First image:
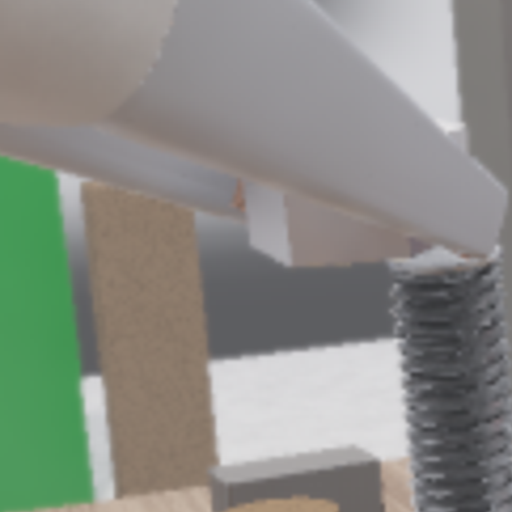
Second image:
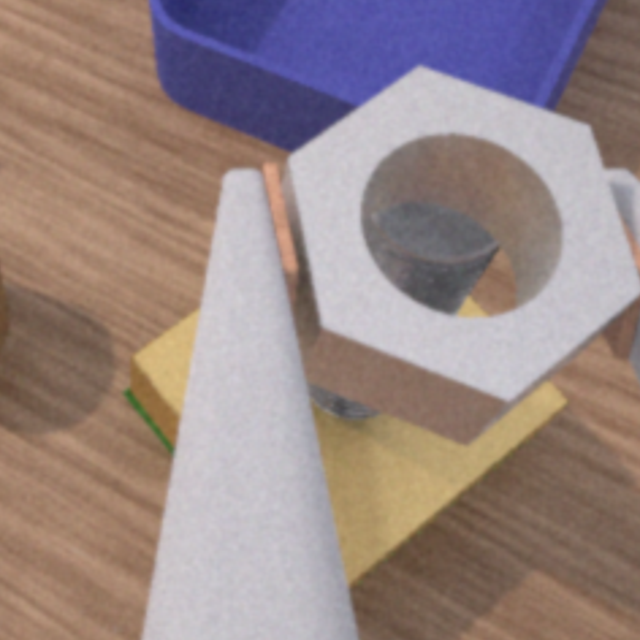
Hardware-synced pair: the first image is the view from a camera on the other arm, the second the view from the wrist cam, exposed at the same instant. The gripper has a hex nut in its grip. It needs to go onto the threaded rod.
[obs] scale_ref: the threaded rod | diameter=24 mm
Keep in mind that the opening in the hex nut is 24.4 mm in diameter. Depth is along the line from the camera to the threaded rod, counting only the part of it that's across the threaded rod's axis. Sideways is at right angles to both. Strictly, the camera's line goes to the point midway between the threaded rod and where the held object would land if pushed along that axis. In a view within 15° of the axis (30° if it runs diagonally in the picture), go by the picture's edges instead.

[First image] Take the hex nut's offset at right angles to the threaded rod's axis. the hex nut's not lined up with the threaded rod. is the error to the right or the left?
to the left
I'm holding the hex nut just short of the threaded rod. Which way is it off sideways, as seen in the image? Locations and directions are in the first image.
Left.
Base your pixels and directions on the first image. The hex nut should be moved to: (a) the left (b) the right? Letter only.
b
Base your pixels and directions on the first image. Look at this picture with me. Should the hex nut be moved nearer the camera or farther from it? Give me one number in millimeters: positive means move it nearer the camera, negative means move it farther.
-9.3 mm
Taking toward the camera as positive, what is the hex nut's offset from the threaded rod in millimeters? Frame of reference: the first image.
9.3 mm
